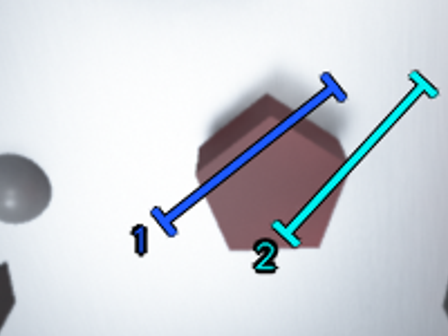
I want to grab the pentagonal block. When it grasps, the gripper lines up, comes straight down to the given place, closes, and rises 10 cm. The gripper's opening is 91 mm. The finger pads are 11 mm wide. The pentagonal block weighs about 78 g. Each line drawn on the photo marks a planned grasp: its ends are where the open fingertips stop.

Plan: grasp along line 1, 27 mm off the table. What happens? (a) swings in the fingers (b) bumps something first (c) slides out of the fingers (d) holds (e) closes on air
d
